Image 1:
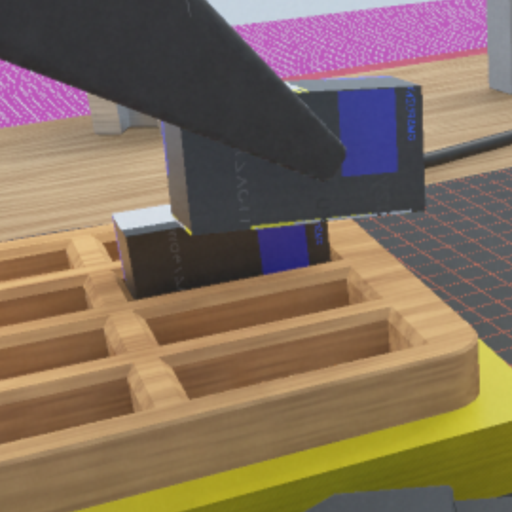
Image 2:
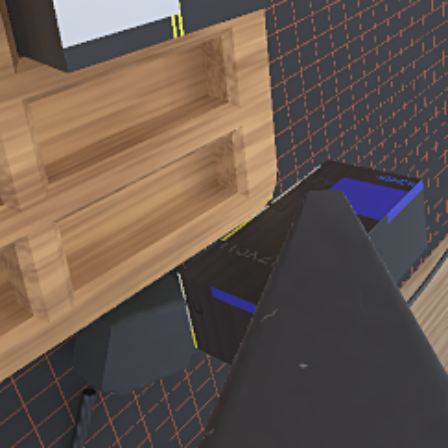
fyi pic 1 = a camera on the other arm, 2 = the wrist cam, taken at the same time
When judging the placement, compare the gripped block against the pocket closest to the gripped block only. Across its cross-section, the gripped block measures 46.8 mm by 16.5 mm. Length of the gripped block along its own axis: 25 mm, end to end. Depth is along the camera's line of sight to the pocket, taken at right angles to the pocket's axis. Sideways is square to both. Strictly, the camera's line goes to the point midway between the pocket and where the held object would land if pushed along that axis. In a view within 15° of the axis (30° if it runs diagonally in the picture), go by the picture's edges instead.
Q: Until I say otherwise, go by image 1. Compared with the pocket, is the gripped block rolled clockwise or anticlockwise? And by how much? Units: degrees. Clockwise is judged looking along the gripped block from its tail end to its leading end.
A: Anticlockwise, 0.6°

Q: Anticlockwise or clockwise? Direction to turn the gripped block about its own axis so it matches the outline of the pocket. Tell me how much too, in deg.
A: Clockwise, 0.6°

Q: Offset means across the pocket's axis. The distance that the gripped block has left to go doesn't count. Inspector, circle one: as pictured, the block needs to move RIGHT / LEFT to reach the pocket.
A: Left

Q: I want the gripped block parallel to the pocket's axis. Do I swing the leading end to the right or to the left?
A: Right

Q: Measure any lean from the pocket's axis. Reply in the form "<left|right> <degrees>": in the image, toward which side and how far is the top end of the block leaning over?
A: right 2.7

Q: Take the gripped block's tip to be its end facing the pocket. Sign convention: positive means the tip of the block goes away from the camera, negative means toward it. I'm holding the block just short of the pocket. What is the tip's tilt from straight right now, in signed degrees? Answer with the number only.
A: -6.5

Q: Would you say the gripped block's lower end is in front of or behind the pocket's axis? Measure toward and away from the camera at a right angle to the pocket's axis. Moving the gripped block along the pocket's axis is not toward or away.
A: Behind

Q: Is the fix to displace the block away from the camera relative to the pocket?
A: No

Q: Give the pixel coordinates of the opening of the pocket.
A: (295, 350)

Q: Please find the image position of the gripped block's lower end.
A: (300, 214)

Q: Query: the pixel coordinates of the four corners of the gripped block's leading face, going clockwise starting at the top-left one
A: (171, 217), (394, 195), (425, 211), (191, 236)

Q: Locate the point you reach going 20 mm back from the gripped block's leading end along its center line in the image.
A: (293, 112)

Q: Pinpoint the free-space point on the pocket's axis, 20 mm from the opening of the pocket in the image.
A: (283, 261)

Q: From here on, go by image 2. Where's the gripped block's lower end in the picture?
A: (268, 242)

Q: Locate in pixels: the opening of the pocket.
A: (165, 208)

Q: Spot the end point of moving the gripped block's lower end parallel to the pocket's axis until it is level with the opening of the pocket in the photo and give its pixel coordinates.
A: (181, 197)

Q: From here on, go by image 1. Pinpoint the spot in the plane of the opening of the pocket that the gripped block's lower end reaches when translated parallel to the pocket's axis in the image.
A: (316, 344)

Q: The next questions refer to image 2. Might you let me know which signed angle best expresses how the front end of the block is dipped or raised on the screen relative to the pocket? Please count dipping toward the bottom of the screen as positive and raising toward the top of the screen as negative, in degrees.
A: +7.0°

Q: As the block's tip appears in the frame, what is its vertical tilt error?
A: Tip tilted down
